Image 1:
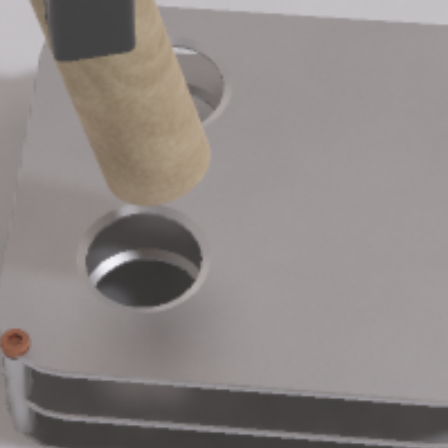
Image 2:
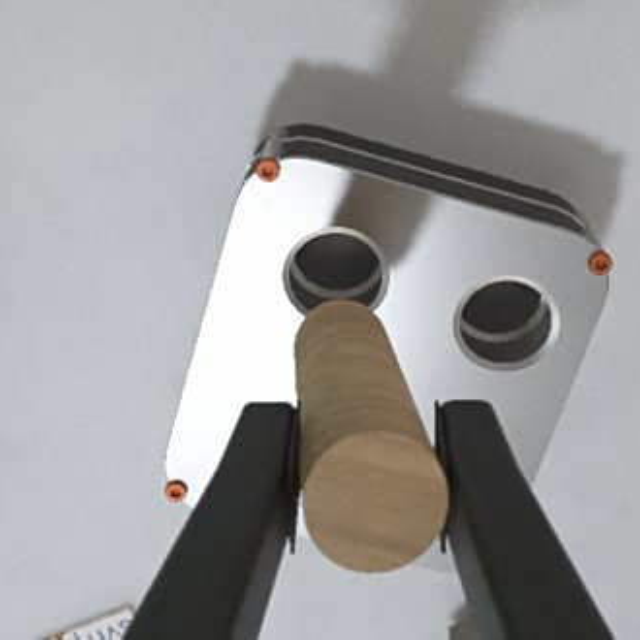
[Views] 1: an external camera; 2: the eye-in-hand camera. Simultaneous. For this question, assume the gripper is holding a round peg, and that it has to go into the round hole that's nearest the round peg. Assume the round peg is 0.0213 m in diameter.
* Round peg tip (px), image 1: (157, 162)
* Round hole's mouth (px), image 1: (143, 257)
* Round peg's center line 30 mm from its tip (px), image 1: (116, 61)
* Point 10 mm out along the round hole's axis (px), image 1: (142, 227)
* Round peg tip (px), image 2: (340, 347)
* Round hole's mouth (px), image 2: (335, 277)
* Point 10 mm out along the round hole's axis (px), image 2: (334, 295)
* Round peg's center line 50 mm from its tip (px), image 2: (360, 433)
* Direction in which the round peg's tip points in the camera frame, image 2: [-0.09, -0.06, 0.99]
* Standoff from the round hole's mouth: 27.4 mm
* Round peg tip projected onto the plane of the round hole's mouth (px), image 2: (343, 292)
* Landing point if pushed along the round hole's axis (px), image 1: (161, 246)
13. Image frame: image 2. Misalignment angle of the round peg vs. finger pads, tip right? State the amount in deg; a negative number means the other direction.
-5
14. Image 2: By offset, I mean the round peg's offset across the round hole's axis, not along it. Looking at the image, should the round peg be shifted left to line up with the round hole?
Yes
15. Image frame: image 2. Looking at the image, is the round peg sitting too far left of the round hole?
No
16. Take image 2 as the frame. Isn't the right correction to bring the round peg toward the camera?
Yes
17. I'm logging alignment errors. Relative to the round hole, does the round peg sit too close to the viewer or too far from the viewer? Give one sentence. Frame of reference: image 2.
It sits too far from the viewer.
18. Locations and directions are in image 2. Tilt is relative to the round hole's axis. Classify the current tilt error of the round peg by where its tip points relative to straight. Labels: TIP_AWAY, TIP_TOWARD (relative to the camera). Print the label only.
TIP_AWAY
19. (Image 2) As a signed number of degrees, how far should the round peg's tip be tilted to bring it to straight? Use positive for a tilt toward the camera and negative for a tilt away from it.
+12°
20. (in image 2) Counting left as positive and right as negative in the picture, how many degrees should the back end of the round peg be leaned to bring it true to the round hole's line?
5°
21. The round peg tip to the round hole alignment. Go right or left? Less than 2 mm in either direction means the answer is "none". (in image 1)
Left
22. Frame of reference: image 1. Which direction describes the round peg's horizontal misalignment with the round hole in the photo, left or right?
Right
